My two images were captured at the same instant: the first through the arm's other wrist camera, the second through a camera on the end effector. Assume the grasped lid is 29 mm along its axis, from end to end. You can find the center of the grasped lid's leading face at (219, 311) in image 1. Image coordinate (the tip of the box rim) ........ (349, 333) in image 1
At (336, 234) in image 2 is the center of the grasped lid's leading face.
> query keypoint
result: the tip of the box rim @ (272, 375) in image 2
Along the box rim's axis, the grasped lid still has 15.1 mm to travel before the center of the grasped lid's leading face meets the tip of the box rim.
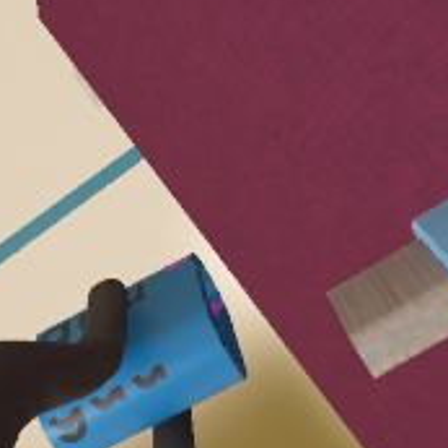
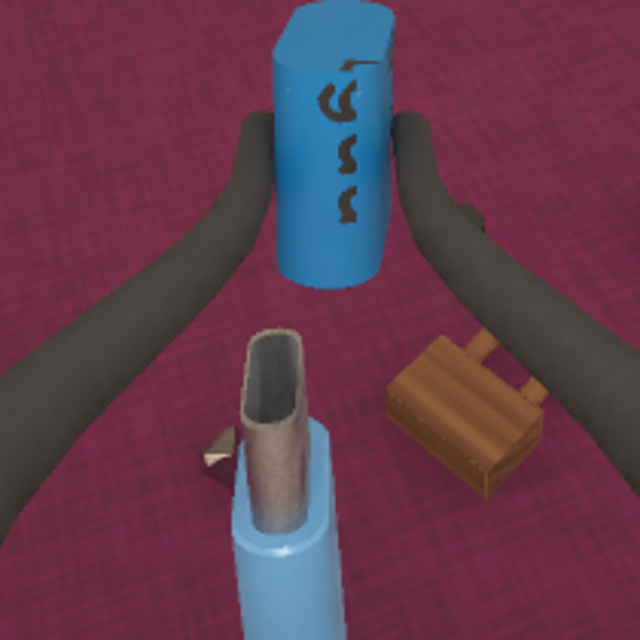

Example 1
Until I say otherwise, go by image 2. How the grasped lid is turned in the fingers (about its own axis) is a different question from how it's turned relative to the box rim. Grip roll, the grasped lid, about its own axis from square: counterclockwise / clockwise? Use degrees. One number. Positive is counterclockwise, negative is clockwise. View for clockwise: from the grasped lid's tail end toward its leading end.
-8
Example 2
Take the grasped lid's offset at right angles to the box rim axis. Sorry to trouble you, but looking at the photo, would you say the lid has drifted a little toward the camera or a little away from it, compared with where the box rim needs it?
away
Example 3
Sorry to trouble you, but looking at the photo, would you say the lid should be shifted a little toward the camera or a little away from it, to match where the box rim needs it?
toward
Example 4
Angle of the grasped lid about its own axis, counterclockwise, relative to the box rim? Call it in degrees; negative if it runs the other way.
-8
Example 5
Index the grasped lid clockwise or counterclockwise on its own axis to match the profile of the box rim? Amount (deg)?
8° counterclockwise
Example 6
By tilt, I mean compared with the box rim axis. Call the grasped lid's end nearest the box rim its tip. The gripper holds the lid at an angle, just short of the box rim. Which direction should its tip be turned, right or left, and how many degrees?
Right, 4 degrees
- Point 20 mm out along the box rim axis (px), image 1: (230, 402)
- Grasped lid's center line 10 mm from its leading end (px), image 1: (161, 341)
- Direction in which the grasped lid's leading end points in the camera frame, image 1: [0.87, -0.47, -0.14]
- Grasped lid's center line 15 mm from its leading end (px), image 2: (336, 132)
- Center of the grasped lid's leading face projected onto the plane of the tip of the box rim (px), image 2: (343, 331)
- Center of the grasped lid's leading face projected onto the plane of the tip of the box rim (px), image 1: (305, 260)
